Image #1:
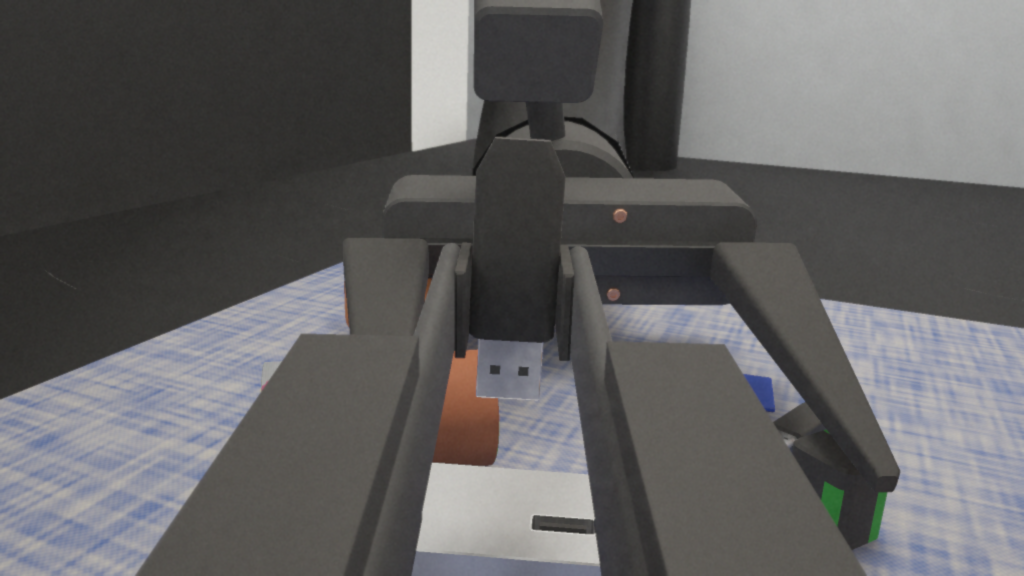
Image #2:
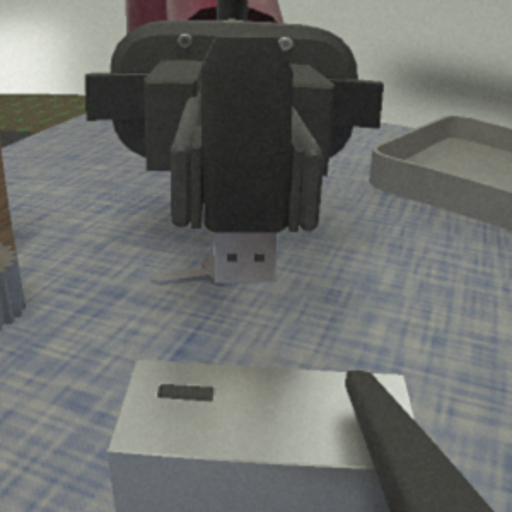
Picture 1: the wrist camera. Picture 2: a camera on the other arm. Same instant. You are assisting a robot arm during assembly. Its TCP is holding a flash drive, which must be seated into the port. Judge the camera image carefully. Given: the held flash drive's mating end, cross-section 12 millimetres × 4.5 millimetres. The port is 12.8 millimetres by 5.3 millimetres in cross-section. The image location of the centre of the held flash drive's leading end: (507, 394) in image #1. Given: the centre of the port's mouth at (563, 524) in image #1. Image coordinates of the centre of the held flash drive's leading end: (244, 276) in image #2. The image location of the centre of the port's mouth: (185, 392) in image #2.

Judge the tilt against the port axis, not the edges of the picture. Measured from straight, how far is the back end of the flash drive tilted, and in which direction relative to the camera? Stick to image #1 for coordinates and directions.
3.7°, away from the camera
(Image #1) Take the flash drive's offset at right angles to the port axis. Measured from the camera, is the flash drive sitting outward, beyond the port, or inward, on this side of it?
Inward
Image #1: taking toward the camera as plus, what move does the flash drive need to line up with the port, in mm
-1.7 mm
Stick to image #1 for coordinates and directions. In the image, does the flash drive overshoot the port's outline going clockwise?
No.
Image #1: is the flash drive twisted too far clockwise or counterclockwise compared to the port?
counterclockwise
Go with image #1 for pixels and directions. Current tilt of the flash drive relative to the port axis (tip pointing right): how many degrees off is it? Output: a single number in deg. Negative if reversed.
-1.0
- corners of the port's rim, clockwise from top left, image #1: (532, 514), (594, 519), (594, 535), (531, 530)
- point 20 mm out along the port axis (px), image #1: (568, 437)
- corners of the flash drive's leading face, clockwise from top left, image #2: (215, 271), (273, 271), (275, 282), (215, 282)
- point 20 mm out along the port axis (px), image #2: (184, 317)
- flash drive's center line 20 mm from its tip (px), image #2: (246, 185)
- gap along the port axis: 29.1 mm
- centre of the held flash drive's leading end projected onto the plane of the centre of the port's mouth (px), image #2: (240, 390)
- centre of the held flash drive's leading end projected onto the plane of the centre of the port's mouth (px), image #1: (502, 525)
